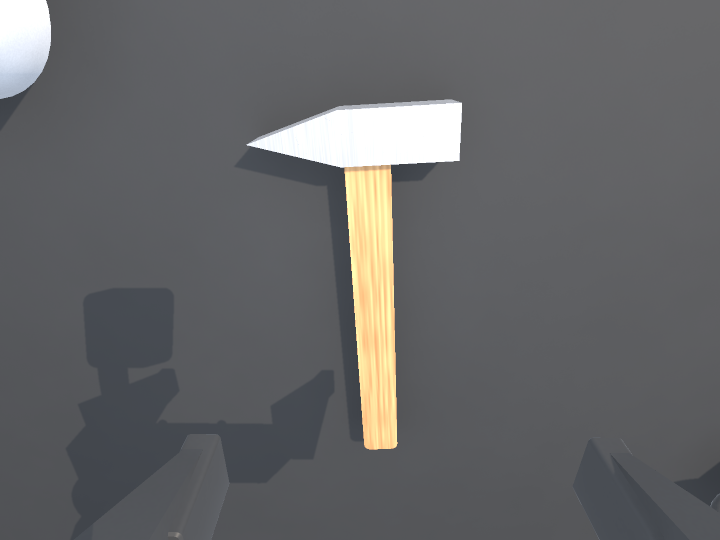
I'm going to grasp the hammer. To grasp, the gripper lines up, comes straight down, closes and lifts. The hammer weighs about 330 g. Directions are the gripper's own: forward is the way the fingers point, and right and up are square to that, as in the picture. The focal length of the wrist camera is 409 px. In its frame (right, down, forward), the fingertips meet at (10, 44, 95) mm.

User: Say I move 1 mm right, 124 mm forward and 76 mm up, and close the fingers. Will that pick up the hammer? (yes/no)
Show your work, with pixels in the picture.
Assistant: Open fingertips: (291, 84) and (484, 86)
Their height above the table: 10 mm
Way in: clear.
The fingers overlap it by 13 mm from their tips.
They meet a corner or a slope.
That's too steep for friction to hold.
Answer: no

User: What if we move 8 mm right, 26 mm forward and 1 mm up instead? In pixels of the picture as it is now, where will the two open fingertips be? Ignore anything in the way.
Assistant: (279, 379) and (565, 382)

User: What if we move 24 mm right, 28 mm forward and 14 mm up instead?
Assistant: (336, 339) and (630, 342)

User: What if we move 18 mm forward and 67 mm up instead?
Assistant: (206, 147) and (617, 150)

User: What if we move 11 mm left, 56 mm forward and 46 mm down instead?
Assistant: (255, 420) and (458, 422)

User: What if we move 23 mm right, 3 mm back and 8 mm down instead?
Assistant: (323, 496) and (676, 499)

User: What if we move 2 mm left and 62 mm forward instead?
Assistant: (272, 315) and (494, 317)

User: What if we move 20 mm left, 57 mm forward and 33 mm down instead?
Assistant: (229, 392) and (438, 394)
